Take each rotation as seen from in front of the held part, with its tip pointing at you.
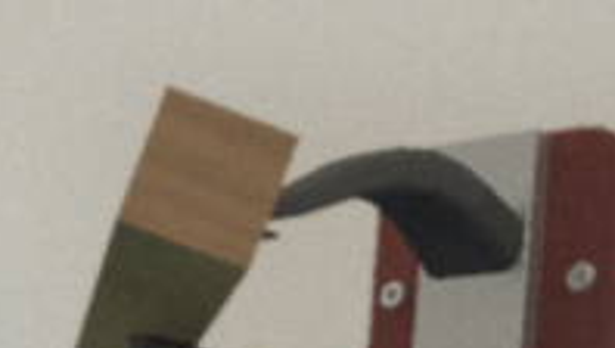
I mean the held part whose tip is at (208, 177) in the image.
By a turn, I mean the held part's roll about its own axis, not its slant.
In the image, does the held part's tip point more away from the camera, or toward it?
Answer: Toward
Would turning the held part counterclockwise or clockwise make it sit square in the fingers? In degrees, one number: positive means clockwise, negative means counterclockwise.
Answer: -16
